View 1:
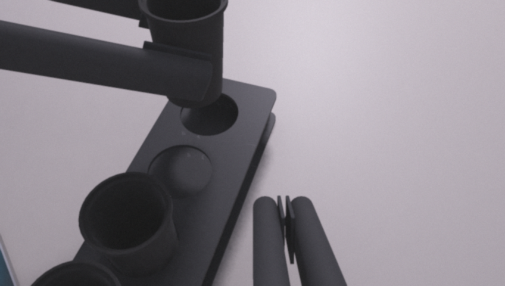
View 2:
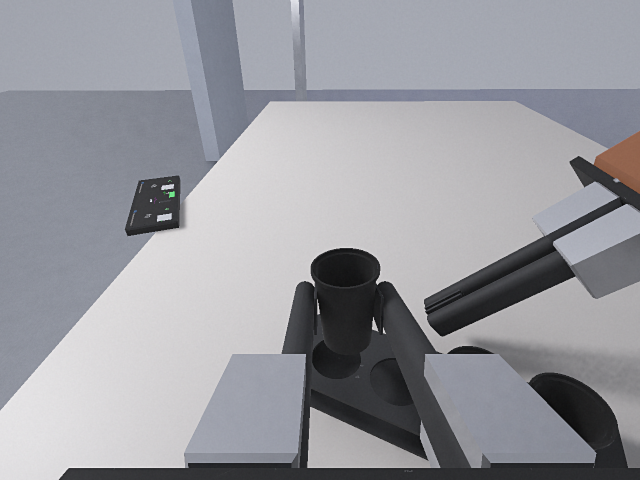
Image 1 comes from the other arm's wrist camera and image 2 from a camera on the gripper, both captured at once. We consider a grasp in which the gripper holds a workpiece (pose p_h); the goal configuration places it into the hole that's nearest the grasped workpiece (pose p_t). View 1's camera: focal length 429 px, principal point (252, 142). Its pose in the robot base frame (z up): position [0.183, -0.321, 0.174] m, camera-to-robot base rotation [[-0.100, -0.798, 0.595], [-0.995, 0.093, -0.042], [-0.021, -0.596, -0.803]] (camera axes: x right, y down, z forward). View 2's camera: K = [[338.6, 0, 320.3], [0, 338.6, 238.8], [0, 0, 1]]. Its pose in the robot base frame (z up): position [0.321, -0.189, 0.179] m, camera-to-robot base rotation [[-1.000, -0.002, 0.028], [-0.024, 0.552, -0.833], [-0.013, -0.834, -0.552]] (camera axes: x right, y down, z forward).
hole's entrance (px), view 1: (209, 112)
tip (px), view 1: (193, 87)
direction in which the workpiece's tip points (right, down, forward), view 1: [-0.02, 0.64, 0.77]
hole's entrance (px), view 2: (336, 356)
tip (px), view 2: (347, 335)
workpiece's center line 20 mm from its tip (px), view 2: (346, 306)
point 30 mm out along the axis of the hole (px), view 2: (336, 319)
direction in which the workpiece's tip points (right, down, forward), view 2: [0.06, 0.86, 0.51]
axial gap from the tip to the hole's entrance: 22.9 mm
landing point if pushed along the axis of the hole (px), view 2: (346, 364)
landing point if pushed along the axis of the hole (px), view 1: (200, 122)

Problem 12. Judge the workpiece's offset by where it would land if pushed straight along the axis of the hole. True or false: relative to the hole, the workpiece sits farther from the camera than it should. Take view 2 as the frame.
False

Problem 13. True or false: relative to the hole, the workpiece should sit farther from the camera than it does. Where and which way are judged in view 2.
True

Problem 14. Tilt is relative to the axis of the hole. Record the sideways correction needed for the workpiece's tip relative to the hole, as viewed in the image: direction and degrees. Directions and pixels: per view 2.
Left, 3°

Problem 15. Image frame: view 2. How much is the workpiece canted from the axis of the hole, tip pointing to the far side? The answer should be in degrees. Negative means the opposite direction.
-3

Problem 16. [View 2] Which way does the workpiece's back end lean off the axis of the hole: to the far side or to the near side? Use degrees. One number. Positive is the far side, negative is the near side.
3

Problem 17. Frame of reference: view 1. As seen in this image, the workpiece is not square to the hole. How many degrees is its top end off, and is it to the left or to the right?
3 degrees, to the right

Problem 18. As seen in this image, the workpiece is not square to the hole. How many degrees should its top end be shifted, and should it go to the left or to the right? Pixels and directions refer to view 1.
3 degrees, to the left
